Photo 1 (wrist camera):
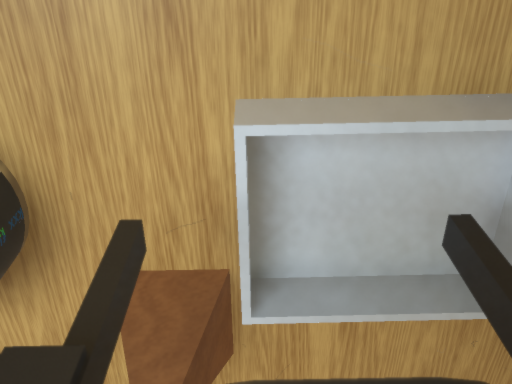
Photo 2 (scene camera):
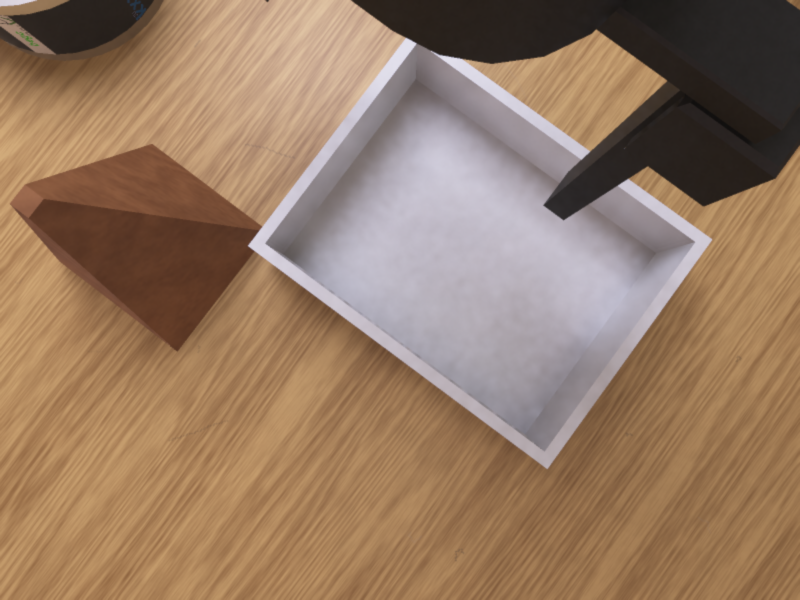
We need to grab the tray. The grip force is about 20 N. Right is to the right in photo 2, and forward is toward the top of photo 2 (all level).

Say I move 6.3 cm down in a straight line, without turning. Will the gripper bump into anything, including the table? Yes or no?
Yes
